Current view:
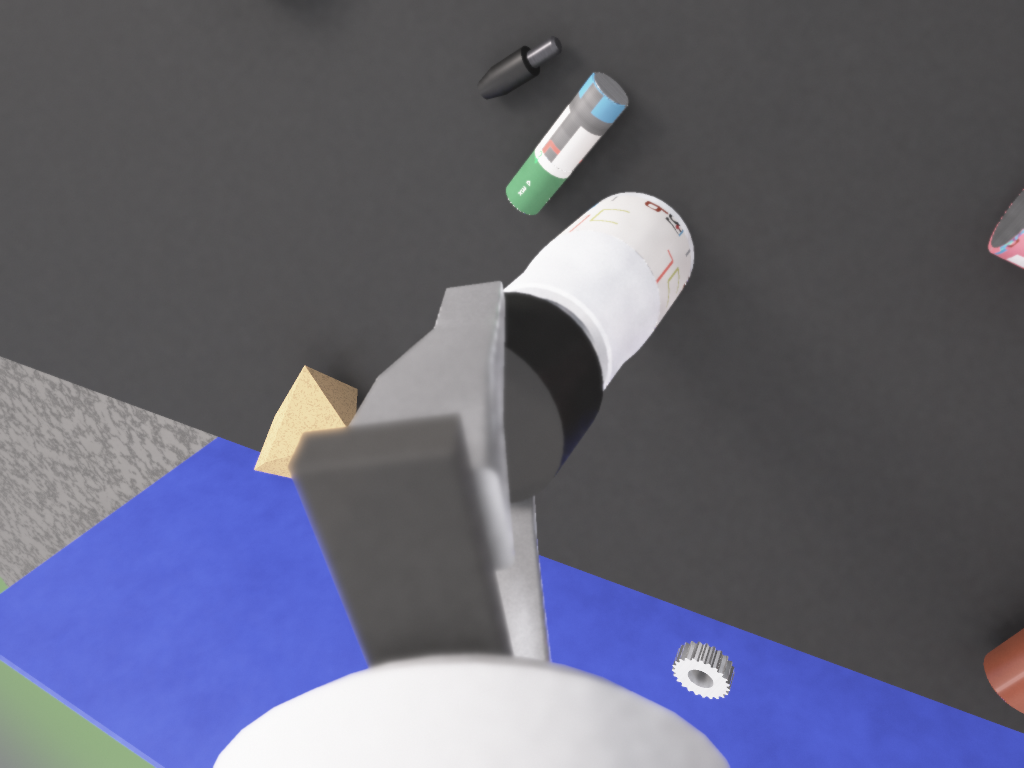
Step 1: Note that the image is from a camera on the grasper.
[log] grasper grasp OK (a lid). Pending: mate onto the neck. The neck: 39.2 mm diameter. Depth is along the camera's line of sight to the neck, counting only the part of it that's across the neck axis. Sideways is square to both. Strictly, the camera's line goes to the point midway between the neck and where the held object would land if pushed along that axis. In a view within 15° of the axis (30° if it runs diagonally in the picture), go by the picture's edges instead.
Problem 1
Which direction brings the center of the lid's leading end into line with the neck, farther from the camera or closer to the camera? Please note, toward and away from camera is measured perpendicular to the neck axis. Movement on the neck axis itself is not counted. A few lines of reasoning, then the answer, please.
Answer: Leading end at [522, 372], neck at [543, 350]
Gap along the axis ≈ 13.8 mm
Pushed straight on, it lands at [545, 347]
Its miss has a component of 3.4 px closer to the camera
Scale that way ≈ 2.81 px/mm
Offset = 3.4 / 2.81 = 1.2 mm
So: farther
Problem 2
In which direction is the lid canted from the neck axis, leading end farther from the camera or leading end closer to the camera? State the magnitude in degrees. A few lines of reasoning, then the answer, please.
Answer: If it were straight, the lid would be seen about 43° from end-on
It's seen about 36° from end-on
Its rear end leans 43 - 36 = 7° closer to the camera, so its leading end points farther from the camera
So: farther, 7 degrees
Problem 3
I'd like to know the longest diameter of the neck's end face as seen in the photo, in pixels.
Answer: 137 px
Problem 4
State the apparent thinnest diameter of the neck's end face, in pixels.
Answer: 105 px
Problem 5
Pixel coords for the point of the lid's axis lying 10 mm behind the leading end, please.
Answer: [505, 389]
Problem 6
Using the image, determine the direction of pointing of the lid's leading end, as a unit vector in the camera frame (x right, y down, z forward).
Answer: [0.42, -0.43, 0.80]
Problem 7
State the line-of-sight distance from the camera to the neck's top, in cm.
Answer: 18.3 cm
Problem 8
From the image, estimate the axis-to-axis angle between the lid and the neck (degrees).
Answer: 7 degrees
